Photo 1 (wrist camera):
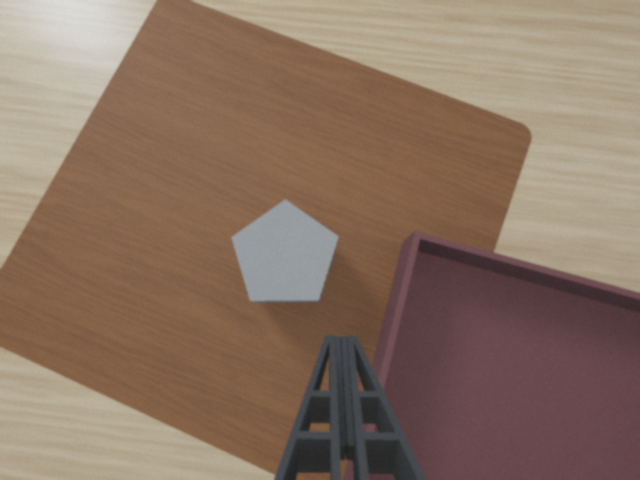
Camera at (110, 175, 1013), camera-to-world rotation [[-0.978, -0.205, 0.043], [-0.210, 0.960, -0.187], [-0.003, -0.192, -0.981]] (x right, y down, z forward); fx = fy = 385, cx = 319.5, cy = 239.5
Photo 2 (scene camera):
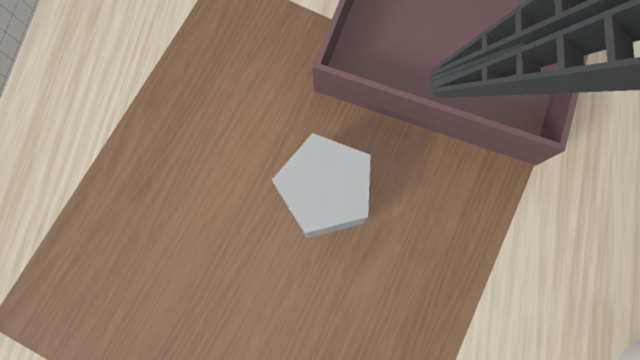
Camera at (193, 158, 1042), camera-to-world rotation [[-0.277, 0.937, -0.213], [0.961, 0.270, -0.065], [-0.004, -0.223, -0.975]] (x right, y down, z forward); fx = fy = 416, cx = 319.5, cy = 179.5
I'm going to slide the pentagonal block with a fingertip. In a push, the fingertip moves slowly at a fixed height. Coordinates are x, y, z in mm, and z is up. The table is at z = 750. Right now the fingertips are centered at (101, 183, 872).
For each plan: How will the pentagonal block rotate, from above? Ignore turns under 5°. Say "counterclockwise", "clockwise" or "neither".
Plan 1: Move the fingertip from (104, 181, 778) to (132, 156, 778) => neither
